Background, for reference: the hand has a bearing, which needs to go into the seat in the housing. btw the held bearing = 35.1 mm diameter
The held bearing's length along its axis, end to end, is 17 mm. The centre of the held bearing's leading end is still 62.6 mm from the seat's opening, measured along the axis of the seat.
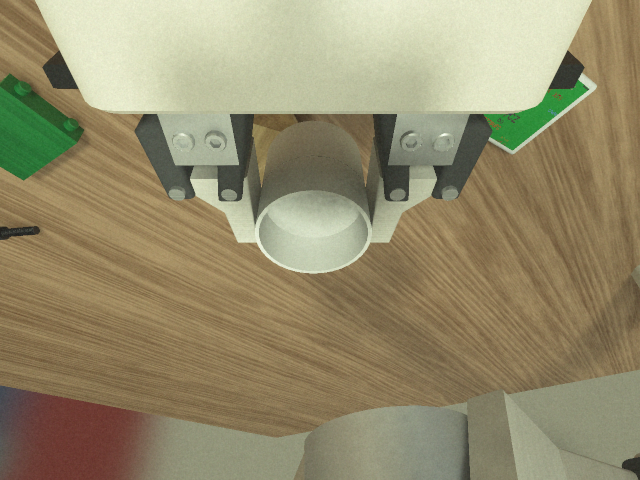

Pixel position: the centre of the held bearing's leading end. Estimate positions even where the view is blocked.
(390, 441)
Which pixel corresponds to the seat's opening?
(313, 236)
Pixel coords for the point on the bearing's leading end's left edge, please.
(304, 447)
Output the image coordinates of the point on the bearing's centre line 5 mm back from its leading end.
(394, 469)
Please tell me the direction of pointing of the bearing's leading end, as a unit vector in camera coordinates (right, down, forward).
[-0.03, -0.68, 0.73]
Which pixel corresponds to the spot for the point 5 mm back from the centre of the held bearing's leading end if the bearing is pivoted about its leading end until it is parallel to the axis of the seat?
(393, 469)
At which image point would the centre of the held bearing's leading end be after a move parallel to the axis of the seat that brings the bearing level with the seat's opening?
(362, 228)
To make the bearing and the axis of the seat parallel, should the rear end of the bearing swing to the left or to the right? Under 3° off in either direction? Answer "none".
none
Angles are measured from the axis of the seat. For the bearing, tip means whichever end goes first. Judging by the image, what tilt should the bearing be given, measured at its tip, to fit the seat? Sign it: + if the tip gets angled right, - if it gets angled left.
2°
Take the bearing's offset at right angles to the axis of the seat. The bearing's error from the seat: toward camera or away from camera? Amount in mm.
Toward camera, 2.2 mm.
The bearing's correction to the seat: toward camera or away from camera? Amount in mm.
Away from camera, 2.2 mm.
